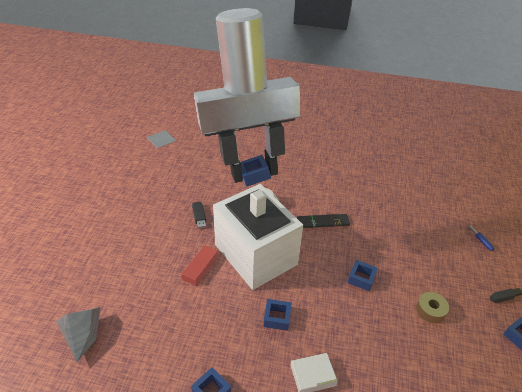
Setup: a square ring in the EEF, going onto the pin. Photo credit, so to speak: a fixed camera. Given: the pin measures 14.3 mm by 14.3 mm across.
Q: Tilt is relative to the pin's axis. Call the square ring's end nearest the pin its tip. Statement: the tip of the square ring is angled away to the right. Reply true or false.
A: true
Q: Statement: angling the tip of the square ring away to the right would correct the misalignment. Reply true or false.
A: false
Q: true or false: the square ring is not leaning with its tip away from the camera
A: true
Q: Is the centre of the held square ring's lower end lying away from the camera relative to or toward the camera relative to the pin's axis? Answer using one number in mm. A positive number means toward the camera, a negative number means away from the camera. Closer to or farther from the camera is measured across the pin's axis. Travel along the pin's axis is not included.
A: 2.7
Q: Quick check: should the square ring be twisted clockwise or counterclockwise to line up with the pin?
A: counterclockwise
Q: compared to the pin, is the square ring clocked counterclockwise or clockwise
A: clockwise
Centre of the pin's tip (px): (258, 194)
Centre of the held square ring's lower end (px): (256, 175)
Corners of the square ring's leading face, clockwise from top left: (241, 173), (265, 165), (271, 178), (246, 187)
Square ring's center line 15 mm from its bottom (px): (253, 165)
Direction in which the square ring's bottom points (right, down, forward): [0.23, 0.77, 0.60]
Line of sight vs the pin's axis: 47 degrees
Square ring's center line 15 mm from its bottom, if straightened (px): (256, 166)
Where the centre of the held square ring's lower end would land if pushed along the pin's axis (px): (255, 195)
